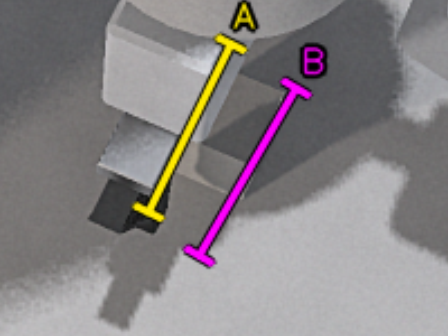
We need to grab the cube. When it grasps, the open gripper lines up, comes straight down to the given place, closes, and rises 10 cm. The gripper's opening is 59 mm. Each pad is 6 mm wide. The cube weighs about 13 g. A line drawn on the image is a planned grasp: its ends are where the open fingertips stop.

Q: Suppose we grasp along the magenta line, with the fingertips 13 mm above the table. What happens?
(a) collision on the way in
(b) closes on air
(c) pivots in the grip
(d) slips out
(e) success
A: e
